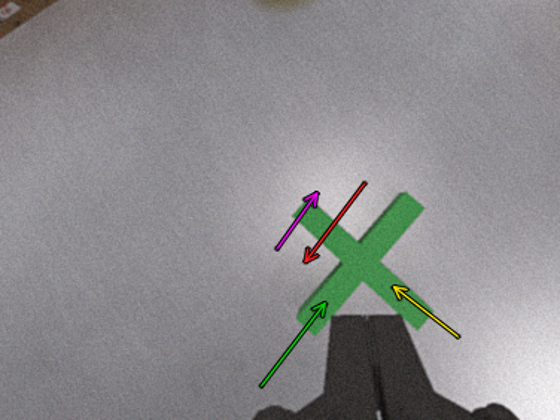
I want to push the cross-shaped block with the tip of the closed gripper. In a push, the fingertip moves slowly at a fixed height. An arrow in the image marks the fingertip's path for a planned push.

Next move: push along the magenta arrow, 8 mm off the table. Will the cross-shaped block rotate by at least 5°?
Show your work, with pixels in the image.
The push goes from (277, 248) to (316, 193).
In the image, it goes mostly up.
The center of mass is at (360, 259).
The push's line passes left of the center of mass.
Pushing up, left of the center of mass, turns it clockwise.
Answer: Yes
